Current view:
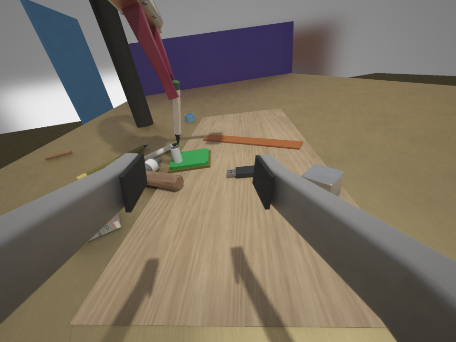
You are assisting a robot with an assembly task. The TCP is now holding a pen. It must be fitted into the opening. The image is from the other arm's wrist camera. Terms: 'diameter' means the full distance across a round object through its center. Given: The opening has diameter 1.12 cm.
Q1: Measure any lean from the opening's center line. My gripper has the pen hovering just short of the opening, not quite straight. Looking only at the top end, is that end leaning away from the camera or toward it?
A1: Toward the camera.
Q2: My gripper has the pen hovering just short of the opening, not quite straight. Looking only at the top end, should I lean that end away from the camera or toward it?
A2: Away from the camera.
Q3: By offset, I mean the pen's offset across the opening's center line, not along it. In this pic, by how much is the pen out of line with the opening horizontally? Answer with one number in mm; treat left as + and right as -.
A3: -6.0 mm
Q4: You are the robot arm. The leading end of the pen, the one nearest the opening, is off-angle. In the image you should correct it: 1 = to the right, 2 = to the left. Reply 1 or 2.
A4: 1
